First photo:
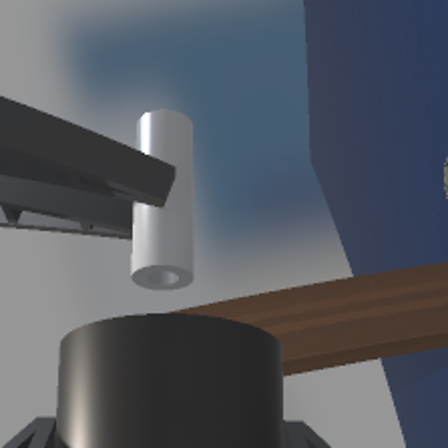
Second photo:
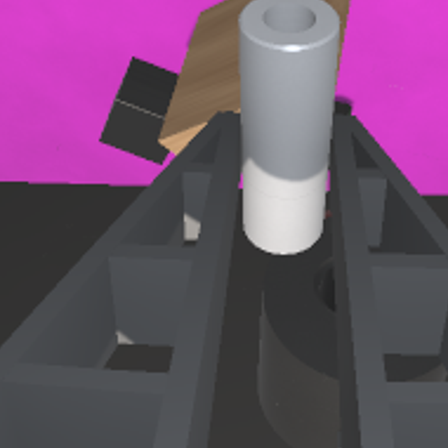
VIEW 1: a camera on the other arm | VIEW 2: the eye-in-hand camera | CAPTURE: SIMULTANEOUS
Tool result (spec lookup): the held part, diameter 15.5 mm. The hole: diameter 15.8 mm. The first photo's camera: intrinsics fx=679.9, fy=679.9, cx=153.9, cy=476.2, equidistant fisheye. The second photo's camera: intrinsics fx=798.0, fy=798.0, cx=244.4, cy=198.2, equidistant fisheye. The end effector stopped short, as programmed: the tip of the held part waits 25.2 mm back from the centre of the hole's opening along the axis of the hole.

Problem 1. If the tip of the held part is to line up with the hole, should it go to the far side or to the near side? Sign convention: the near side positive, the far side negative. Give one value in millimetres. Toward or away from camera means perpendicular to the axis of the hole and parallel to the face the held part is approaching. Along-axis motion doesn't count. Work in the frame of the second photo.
-6

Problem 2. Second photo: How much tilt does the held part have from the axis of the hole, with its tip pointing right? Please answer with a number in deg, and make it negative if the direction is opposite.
1
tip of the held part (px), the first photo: (162, 278)
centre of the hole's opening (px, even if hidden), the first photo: (179, 355)
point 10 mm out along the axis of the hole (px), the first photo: (180, 311)
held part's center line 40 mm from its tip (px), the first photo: (164, 147)
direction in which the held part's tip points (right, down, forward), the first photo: [-0.02, 0.99, -0.14]
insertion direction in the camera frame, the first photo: [-0.02, 0.99, -0.11]
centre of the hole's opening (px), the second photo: (355, 285)
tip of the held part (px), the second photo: (283, 222)
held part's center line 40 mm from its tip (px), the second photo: (288, 58)
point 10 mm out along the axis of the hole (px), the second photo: (361, 257)
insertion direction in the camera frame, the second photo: [-0.01, 0.67, 0.74]
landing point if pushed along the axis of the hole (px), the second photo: (277, 297)
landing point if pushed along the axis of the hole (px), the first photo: (160, 375)
